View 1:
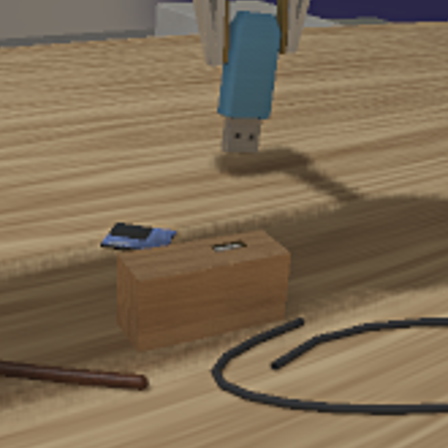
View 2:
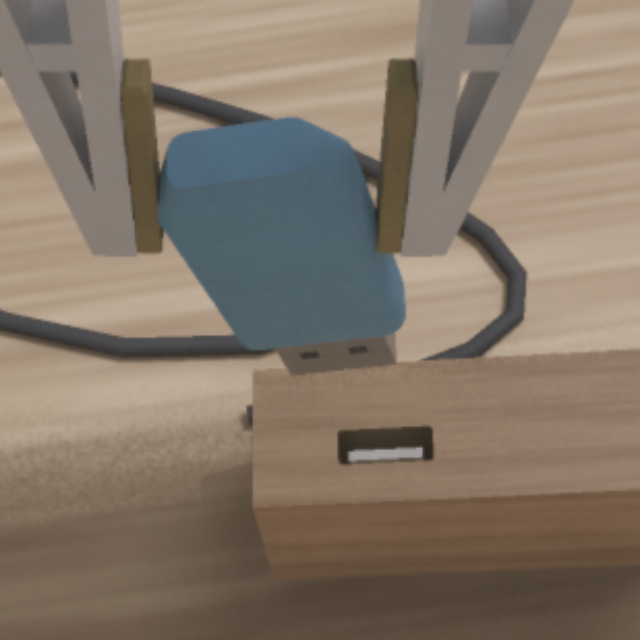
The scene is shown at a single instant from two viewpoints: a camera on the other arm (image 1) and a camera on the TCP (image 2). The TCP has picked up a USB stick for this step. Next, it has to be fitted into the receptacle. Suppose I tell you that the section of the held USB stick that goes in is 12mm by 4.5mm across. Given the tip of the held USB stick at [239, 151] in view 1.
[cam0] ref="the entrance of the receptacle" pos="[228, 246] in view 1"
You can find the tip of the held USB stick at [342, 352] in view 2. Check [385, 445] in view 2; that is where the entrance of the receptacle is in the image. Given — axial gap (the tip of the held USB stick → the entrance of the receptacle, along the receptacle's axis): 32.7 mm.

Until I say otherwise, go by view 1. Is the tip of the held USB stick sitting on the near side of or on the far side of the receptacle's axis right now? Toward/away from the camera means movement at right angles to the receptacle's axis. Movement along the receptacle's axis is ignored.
far side
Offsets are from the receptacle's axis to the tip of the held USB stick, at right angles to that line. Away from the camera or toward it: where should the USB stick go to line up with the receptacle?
Toward it
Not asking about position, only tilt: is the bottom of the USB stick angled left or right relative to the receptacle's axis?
left
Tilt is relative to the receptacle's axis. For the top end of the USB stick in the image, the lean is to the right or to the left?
right
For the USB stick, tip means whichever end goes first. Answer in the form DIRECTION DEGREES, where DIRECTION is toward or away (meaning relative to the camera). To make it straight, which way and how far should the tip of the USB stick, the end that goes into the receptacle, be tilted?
away 10
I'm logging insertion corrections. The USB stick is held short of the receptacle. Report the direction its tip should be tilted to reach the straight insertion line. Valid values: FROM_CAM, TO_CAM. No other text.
FROM_CAM
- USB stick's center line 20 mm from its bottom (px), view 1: [246, 92]
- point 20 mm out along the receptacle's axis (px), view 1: [232, 192]
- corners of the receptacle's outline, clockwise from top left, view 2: [337, 430], [432, 425], [434, 460], [338, 465]
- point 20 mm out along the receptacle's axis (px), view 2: [378, 374]
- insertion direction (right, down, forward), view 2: [0.11, 0.53, 0.84]
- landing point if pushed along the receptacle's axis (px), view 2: [359, 472]
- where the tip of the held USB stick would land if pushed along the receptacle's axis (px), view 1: [232, 240]
